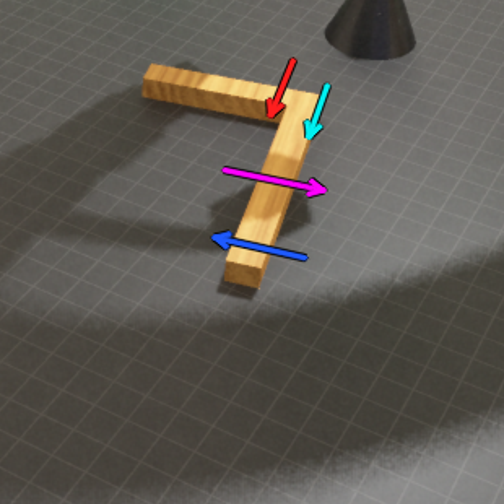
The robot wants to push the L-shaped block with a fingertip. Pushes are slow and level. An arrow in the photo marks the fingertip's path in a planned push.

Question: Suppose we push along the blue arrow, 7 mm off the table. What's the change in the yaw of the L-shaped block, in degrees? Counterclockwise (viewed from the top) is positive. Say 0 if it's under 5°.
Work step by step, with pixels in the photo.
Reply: The push goes from (304, 257) to (215, 237).
In the photo, it goes mostly left.
The center of mass is at (255, 147).
The push's line passes below the center of mass.
Pushing left, below the center of mass, turns it clockwise.
Answer: -19
